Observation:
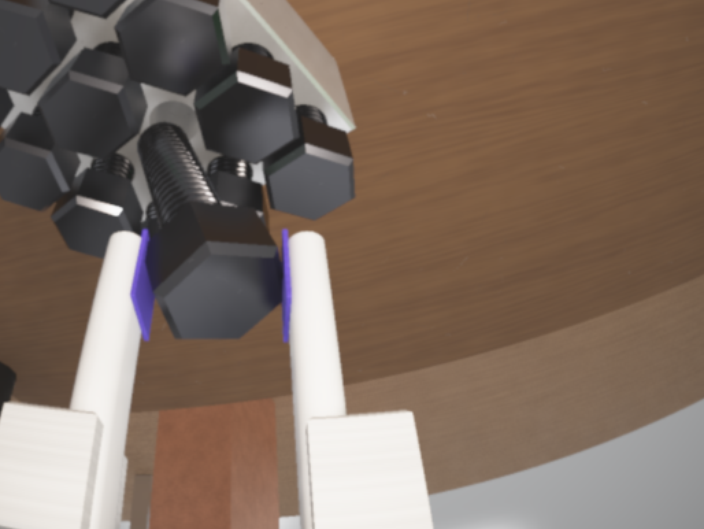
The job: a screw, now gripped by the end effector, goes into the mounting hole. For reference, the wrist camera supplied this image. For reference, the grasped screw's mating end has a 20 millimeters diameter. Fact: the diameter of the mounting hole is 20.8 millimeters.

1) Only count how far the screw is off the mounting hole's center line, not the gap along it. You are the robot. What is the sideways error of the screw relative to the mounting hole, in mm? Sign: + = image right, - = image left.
-3 mm

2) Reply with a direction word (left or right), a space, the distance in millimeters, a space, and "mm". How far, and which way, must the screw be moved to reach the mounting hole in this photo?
right 3 mm

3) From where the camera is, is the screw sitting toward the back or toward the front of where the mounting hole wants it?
front

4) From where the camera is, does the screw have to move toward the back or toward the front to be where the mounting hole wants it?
back

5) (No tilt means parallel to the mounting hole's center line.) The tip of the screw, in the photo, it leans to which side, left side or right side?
left

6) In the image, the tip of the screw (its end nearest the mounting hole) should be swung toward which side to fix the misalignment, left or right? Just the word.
right

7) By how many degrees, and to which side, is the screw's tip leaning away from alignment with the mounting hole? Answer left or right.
16 degrees, left

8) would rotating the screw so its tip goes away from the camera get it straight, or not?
no

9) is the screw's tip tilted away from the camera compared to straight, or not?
yes
